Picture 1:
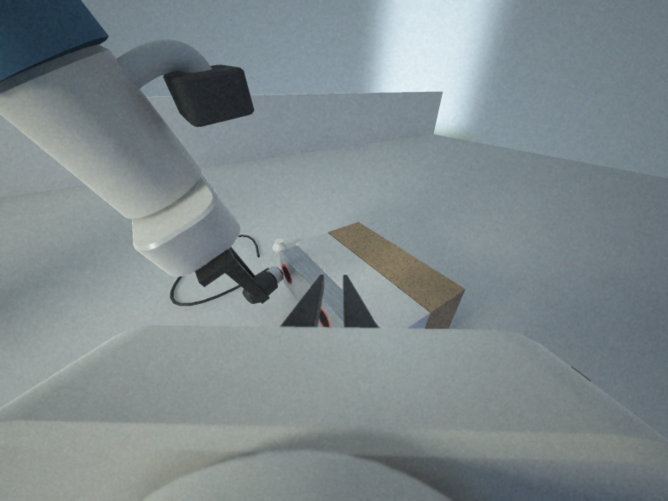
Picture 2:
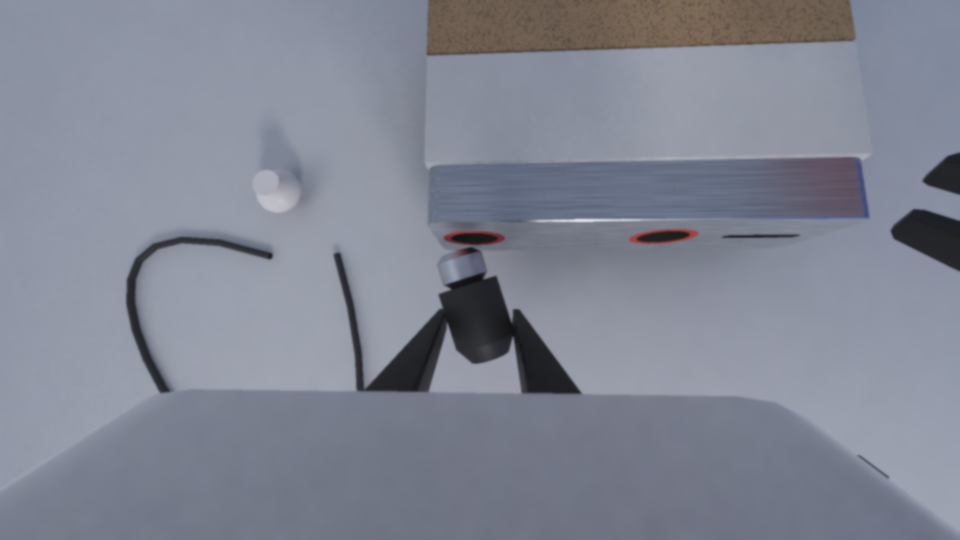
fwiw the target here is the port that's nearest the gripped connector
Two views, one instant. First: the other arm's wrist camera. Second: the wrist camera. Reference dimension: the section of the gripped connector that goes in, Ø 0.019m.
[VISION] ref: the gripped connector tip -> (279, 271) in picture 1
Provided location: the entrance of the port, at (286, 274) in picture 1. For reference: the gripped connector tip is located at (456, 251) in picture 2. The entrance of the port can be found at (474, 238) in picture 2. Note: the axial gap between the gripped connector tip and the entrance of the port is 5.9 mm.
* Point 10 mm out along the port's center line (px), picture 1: (278, 277)
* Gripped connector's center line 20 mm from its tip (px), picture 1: (265, 282)
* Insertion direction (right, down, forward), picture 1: [0.82, -0.31, 0.47]
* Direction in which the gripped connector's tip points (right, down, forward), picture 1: [0.61, -0.57, 0.56]
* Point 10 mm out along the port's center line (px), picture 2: (474, 262)
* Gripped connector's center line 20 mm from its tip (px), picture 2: (471, 298)
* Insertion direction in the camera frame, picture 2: [0.00, -0.99, 0.16]
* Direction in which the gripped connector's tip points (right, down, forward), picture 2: [-0.31, -0.95, 0.01]
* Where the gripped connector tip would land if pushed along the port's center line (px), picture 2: (457, 237)
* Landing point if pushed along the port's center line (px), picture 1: (284, 269)
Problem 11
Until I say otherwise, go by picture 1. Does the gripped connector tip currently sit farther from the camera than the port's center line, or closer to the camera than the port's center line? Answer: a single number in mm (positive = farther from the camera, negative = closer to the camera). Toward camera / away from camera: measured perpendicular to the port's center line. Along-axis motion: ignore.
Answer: 4.1
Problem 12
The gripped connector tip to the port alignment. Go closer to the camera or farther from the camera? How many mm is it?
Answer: 4.1 mm closer
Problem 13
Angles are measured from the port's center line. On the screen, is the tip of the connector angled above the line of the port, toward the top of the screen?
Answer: Yes
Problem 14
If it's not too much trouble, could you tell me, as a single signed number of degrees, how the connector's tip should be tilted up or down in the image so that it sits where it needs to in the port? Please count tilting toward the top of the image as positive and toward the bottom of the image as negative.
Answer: -18°
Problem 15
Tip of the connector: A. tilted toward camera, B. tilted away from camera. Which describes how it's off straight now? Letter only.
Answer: B
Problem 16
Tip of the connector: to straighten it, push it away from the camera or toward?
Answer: Toward
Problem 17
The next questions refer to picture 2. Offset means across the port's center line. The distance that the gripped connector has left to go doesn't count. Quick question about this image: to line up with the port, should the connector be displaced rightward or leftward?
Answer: It should be displaced rightward.
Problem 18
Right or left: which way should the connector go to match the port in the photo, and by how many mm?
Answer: Right, 7.1 mm
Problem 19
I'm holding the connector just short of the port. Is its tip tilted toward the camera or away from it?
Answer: Toward the camera.
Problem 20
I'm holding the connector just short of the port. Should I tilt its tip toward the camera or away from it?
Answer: Away from the camera.
